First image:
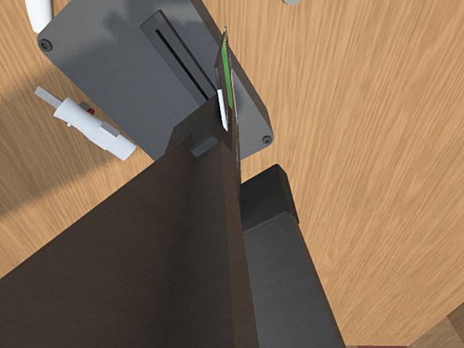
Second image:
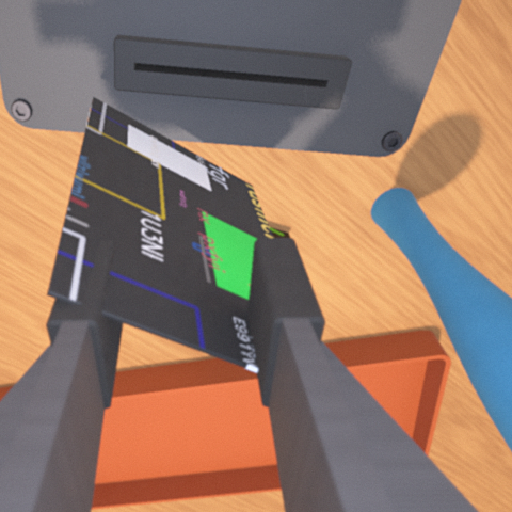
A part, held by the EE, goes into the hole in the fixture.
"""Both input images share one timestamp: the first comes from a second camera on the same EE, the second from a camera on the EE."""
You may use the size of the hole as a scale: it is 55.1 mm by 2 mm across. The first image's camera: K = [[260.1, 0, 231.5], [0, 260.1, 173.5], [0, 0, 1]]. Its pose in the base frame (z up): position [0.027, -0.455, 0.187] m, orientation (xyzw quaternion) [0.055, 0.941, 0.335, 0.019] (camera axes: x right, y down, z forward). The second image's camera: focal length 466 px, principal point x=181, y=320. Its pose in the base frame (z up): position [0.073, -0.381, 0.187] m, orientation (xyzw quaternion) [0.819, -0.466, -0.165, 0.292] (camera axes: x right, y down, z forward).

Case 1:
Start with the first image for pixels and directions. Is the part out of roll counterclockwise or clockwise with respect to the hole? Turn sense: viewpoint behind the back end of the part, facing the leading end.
clockwise

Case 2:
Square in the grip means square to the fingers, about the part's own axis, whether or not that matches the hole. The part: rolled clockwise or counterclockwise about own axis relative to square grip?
clockwise

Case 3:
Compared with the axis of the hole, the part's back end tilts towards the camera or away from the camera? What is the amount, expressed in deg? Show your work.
If it were straight, the part would be seen about 20° from end-on
It's seen about 15° from end-on
Its back end leans 20 - 15 = 5° towards the camera, so its leading end points away from the camera
Answer: towards, 5°

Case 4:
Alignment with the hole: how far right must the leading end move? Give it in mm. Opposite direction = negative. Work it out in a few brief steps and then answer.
Leading end at x=232, y=83, hole at x=190, y=76
Gap along the axis ≈ 6.2 mm
Pushed straight in, it lands at x=232, y=79
Its miss has a component of 41.6 px right
Scale that way ≈ 1.82 px/mm
Offset = 41.6 / 1.82 = 22.9 mm
Answer: -22.9
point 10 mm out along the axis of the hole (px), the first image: x=188, y=83
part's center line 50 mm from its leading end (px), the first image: x=232, y=119
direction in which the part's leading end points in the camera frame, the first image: [0.00, -0.57, 0.82]
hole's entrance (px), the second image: x=231, y=75
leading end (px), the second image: x=178, y=145
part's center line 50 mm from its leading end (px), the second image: x=192, y=234
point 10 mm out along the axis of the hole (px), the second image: x=234, y=83
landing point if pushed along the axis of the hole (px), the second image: x=178, y=138

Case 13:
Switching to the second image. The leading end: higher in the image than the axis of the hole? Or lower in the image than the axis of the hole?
lower
